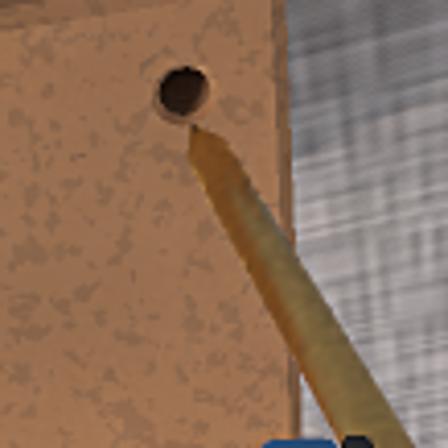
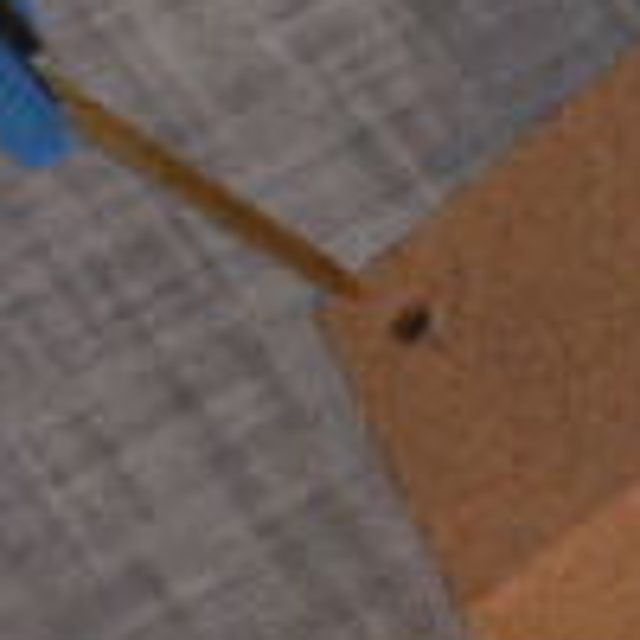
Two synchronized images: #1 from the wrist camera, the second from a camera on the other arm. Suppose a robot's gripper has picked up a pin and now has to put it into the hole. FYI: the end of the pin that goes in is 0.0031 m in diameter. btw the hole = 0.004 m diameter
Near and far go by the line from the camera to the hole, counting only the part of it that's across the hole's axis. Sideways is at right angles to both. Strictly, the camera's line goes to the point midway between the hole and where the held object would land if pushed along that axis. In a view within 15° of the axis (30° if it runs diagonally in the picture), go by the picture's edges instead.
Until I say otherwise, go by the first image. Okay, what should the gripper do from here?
Tilt the pin's back end 4° left and 2° towards the camera, pivoting on its tip. Then guide it straight in.
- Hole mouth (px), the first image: (185, 94)
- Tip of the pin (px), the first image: (193, 127)
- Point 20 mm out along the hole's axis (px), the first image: (229, 210)
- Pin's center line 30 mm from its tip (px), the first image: (321, 349)
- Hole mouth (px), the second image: (405, 319)
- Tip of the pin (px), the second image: (362, 299)
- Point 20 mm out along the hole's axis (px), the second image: (264, 242)
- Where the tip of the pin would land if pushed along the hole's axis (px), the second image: (406, 323)
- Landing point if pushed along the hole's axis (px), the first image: (181, 94)

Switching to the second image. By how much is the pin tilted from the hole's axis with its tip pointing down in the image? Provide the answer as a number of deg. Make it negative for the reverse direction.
3

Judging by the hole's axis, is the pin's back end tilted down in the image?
No
